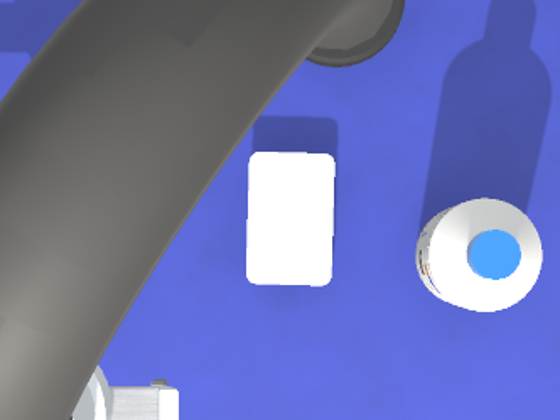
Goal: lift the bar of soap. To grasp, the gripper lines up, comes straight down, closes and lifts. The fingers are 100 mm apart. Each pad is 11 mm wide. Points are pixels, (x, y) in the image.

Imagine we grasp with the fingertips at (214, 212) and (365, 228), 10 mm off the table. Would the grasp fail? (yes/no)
no
